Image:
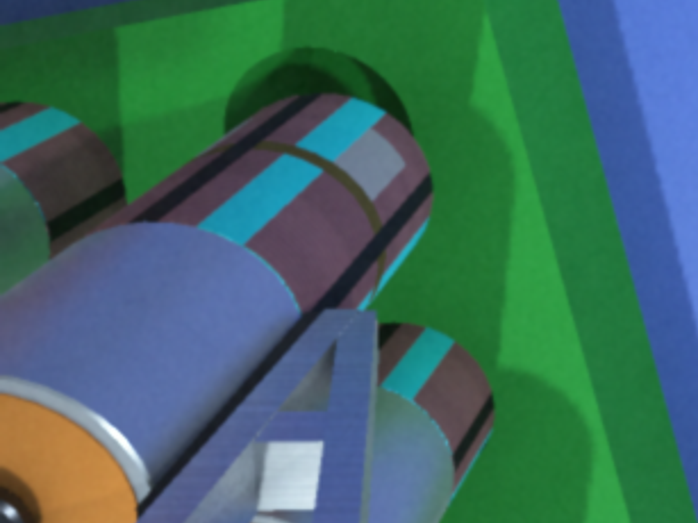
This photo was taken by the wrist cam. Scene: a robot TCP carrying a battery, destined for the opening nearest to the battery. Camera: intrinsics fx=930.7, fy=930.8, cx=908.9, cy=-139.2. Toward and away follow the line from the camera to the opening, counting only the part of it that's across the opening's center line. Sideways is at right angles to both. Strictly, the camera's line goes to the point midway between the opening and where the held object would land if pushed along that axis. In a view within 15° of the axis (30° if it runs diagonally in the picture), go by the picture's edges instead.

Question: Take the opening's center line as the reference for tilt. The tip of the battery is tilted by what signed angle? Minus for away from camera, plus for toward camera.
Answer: -4°
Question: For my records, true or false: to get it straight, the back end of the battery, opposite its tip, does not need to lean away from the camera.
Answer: False
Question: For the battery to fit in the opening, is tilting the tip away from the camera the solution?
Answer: No
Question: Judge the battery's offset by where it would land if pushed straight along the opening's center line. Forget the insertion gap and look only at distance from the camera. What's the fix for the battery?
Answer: Move it away from the camera.
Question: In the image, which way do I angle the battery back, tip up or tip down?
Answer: Tip down
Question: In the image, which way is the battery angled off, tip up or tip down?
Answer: Tip up
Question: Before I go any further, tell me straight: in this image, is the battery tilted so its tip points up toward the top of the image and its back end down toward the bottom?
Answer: Yes
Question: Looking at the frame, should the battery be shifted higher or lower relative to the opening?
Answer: Higher
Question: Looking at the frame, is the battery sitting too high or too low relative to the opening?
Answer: Too low
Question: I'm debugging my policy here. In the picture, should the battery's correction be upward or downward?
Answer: Upward
